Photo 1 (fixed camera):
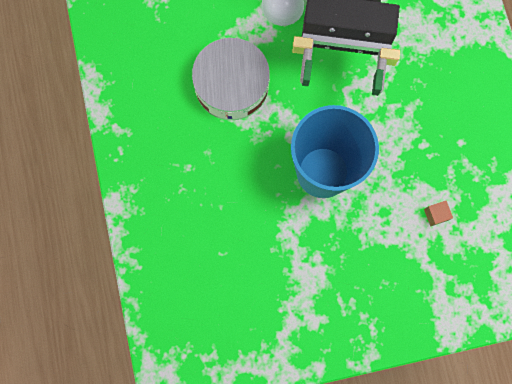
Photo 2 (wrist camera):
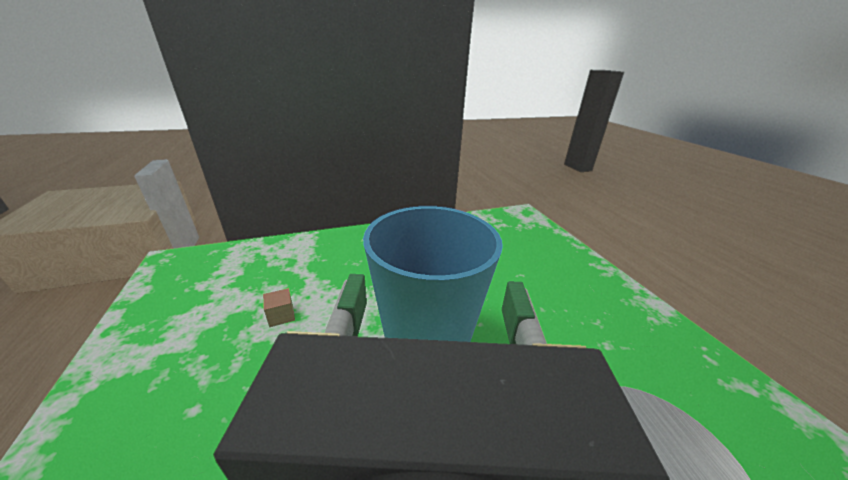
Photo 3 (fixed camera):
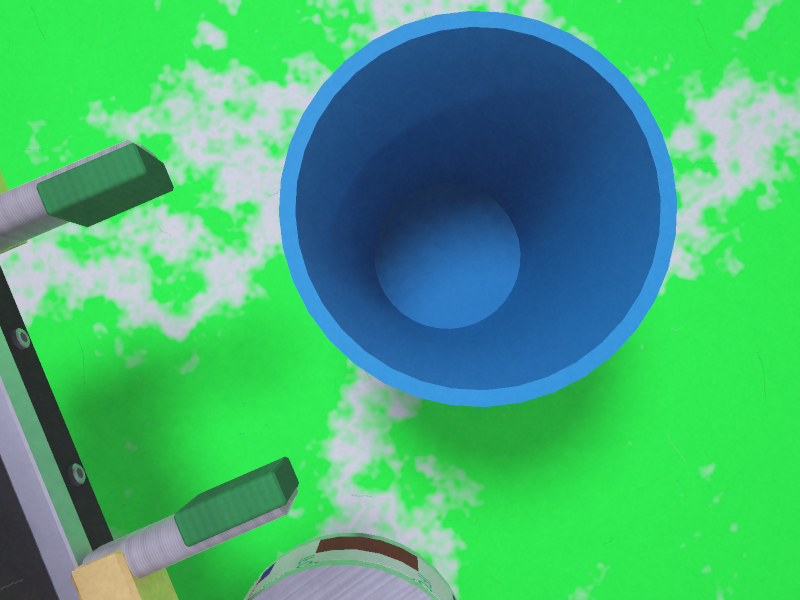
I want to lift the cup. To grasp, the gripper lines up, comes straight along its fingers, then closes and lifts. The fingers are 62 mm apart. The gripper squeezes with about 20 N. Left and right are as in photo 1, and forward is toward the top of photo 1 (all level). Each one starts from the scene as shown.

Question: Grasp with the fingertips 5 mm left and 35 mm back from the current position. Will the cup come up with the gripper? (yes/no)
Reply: no

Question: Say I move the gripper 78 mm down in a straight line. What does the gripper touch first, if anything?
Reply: Nothing
